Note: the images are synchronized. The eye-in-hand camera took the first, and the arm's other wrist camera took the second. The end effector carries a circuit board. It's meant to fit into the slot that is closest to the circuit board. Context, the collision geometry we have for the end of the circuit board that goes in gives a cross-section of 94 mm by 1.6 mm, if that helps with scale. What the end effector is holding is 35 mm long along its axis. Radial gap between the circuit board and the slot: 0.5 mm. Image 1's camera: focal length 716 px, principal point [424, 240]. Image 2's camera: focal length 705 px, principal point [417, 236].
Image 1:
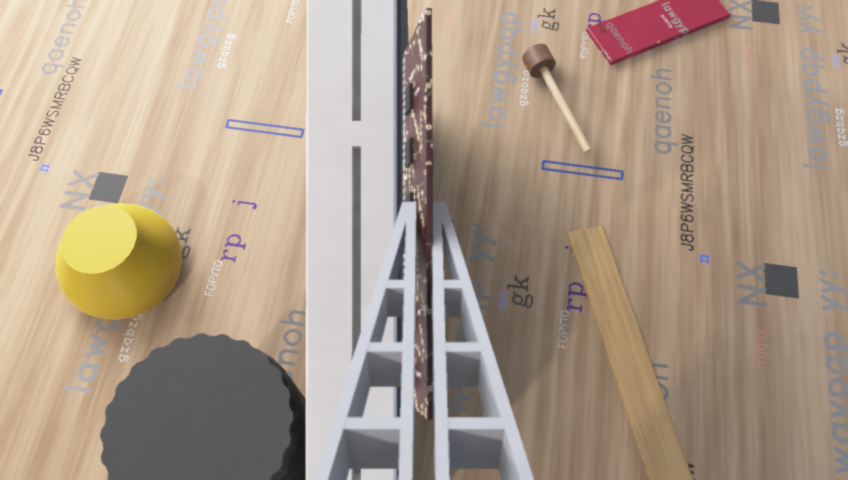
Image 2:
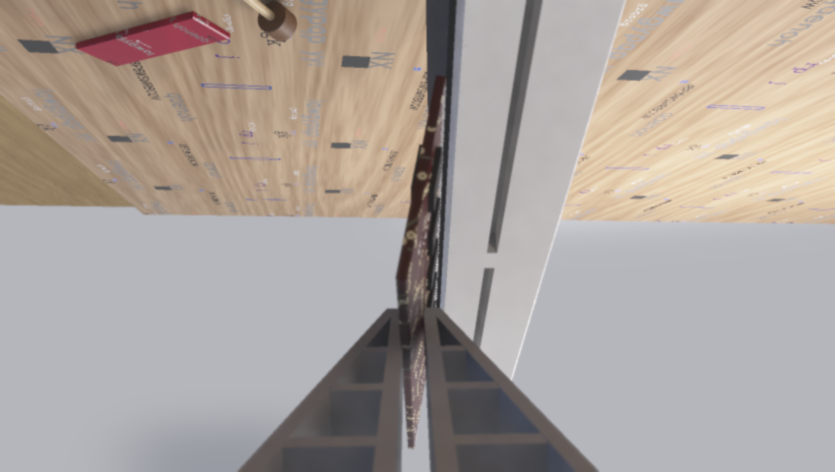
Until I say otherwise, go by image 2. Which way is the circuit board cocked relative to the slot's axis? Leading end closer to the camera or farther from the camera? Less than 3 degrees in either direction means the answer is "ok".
ok
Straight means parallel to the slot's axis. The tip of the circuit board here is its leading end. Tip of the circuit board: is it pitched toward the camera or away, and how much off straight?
Toward, 2°
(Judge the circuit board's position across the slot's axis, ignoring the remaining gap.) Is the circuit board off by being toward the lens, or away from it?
Away from the lens, 23 mm.
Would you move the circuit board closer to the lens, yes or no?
Yes
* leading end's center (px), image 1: [406, 223]
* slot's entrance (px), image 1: [356, 312]
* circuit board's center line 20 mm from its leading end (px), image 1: [418, 216]
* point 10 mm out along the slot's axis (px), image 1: [352, 315]
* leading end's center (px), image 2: [435, 229]
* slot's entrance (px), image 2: [513, 122]
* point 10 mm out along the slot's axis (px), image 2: [518, 164]
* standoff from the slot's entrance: 7 mm
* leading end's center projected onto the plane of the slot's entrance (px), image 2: [434, 200]
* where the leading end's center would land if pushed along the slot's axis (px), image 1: [406, 224]
